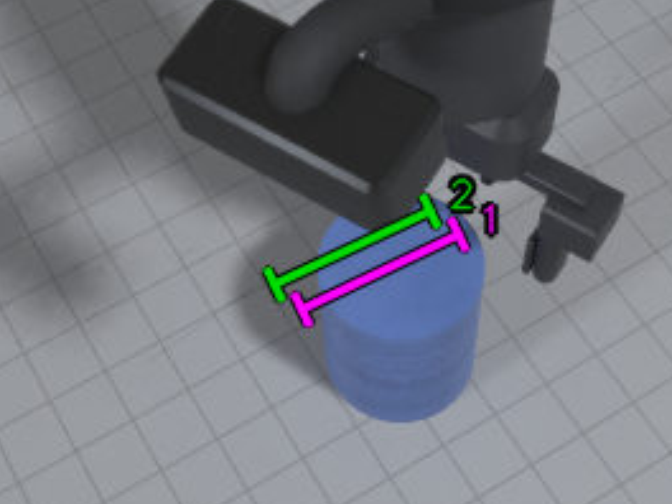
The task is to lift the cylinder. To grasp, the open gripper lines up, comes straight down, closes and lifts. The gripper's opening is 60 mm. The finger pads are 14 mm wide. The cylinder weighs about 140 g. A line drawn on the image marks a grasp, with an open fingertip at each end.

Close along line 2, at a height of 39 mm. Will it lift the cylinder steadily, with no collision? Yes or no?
No
